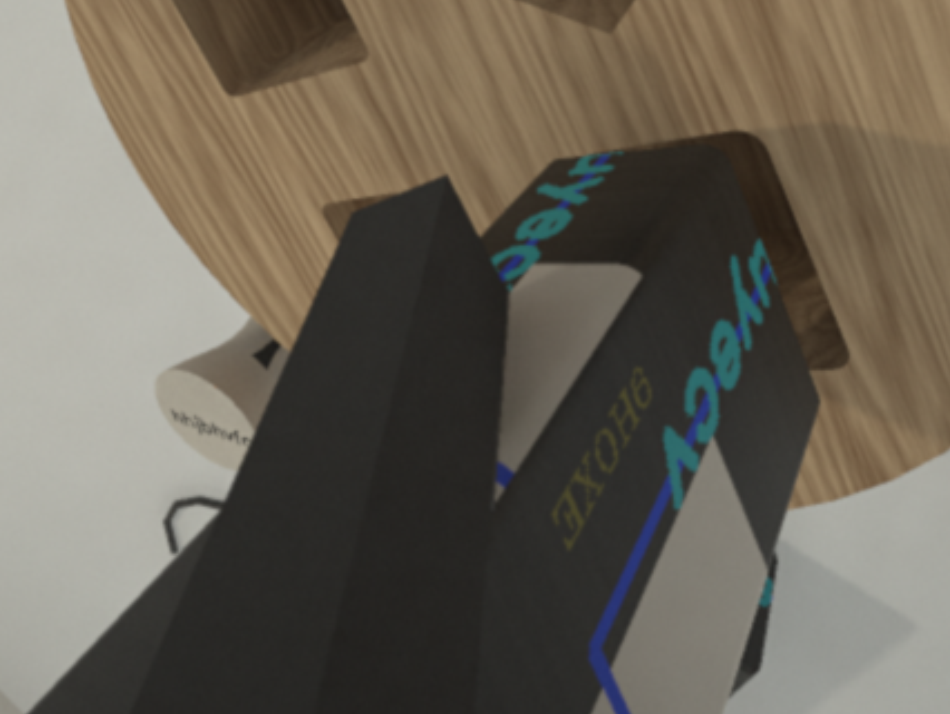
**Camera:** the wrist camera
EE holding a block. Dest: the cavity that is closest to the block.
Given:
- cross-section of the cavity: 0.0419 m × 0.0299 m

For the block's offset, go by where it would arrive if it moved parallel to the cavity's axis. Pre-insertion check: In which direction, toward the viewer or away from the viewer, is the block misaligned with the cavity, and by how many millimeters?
Toward the viewer, 4.8 mm
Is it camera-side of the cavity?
Yes.
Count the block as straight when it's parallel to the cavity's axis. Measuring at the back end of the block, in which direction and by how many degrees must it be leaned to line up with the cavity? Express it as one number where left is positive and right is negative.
-7°
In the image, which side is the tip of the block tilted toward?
Right
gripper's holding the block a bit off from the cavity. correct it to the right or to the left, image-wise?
to the right
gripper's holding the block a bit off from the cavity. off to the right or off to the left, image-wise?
to the left
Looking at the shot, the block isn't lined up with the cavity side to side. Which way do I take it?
Right
